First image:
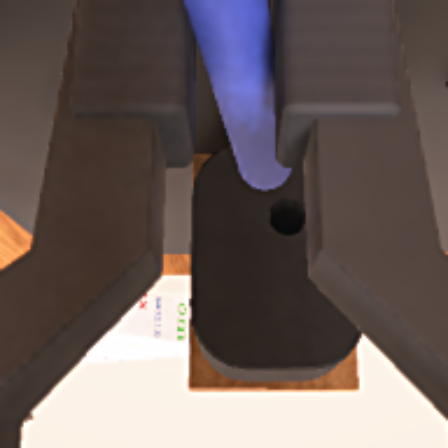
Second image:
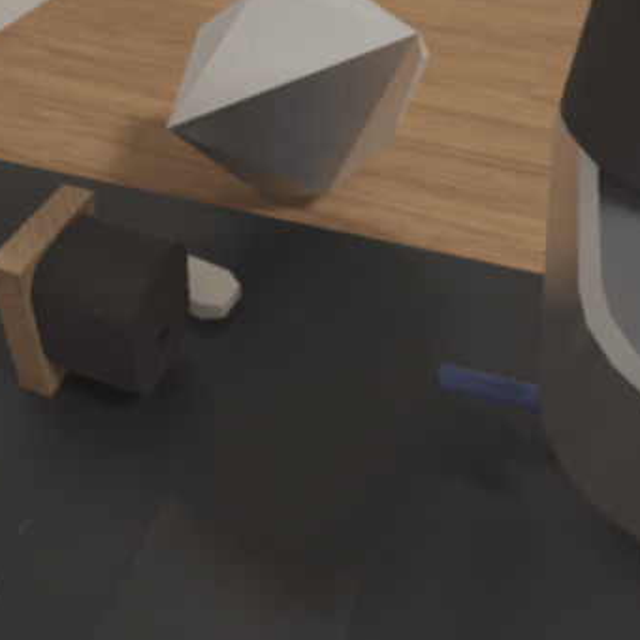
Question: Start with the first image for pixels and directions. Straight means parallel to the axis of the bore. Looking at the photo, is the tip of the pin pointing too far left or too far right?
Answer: It's pointing too far right.

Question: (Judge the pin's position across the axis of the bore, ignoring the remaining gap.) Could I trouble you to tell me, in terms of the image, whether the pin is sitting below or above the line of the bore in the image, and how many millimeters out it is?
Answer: Below, 11.2 mm

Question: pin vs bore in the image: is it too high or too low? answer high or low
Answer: low

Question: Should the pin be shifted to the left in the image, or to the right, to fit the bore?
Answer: It should be shifted to the right.
